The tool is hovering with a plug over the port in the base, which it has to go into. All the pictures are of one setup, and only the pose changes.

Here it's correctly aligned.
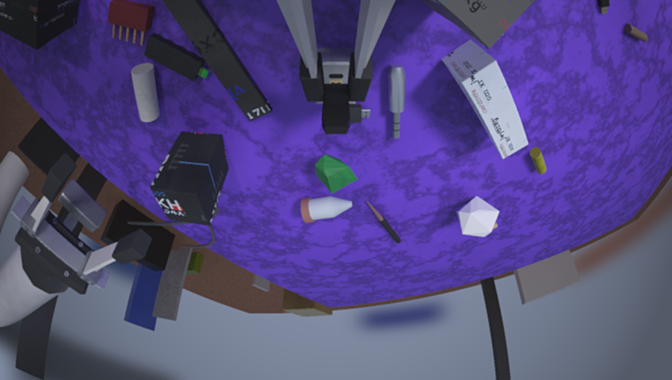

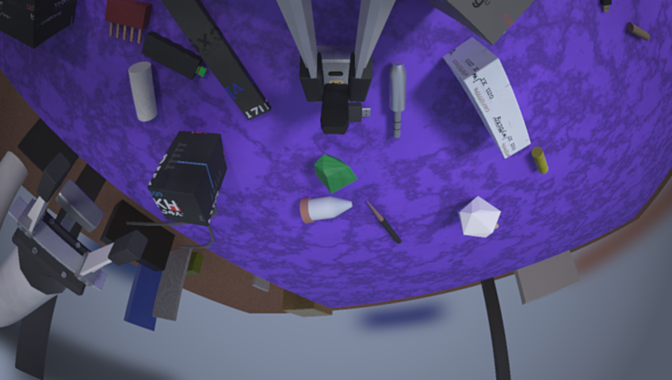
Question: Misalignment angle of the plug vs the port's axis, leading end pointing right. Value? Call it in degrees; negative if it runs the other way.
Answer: 1

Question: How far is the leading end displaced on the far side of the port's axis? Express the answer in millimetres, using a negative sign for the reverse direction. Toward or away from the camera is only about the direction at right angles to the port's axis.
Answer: 2.6

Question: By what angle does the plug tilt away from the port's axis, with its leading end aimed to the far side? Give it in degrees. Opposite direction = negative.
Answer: 0

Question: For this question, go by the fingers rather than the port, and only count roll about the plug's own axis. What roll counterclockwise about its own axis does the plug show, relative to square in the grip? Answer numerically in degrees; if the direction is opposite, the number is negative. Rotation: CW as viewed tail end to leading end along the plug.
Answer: 0

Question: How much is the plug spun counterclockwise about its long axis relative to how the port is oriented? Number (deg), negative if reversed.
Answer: 0
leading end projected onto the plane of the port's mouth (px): (336, 77)

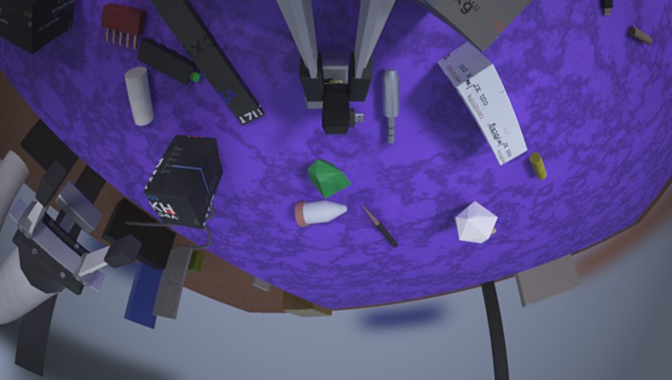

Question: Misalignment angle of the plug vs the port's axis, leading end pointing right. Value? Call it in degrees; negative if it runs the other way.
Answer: -1

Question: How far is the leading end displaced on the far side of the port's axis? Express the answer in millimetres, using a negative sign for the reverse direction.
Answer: -1.0

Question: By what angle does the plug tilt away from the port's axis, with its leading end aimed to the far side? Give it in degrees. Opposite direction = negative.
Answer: 0

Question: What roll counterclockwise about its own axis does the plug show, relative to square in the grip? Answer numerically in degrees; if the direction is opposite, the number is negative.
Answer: 0

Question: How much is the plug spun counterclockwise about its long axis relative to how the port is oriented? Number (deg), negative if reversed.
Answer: 0
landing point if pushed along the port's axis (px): (336, 79)

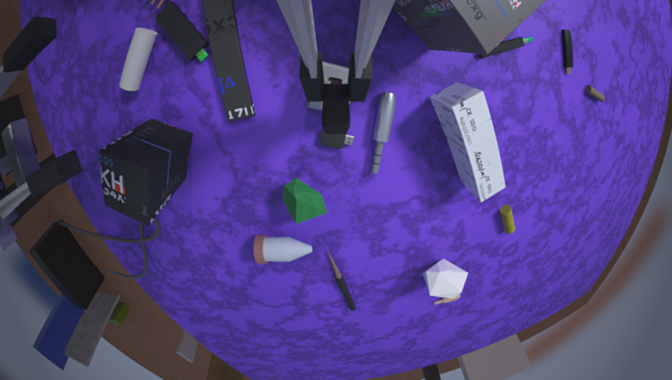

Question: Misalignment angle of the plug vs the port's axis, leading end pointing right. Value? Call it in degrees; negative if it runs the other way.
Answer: 3

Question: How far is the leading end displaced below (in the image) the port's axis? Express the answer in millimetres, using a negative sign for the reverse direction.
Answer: -0.1

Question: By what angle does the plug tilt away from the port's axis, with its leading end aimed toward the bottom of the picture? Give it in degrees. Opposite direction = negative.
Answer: -20

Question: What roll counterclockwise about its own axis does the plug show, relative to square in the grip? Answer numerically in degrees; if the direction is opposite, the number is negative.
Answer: 0

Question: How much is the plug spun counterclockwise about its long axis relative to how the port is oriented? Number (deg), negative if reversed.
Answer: 15
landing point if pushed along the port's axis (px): (335, 80)

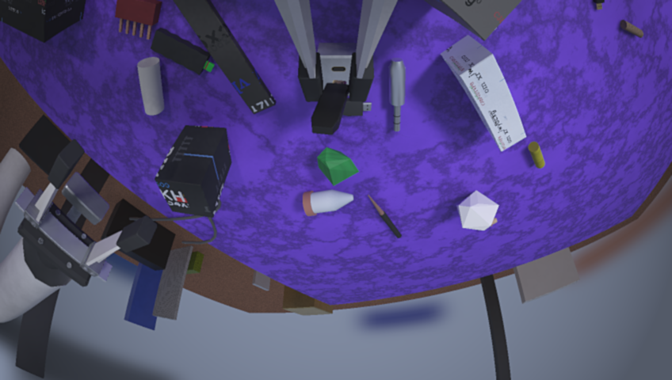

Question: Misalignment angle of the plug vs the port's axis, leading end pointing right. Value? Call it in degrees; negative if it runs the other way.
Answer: 10

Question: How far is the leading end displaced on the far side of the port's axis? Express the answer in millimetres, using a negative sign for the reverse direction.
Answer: 1.3

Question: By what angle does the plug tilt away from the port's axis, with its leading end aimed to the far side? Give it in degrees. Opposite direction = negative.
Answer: 0

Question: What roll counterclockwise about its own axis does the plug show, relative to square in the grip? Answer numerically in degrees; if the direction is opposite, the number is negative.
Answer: 0

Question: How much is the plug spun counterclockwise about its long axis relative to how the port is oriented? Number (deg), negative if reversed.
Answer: 0
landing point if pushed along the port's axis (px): (339, 70)
